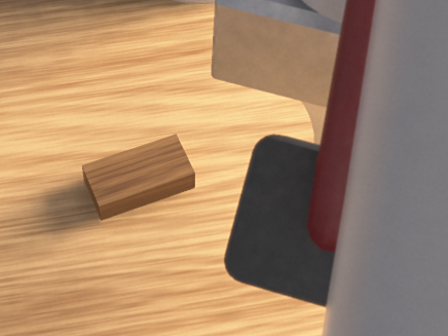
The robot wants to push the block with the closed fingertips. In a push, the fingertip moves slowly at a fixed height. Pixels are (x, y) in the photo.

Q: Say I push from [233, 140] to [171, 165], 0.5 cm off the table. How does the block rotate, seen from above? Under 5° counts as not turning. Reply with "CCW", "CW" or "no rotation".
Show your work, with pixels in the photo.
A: In the photo, it goes mostly left.
The center of mass is at [138, 176].
The push's line passes through the center of mass.
Pushing left, through the center of mass, slides it with almost no turn.
Answer: no rotation
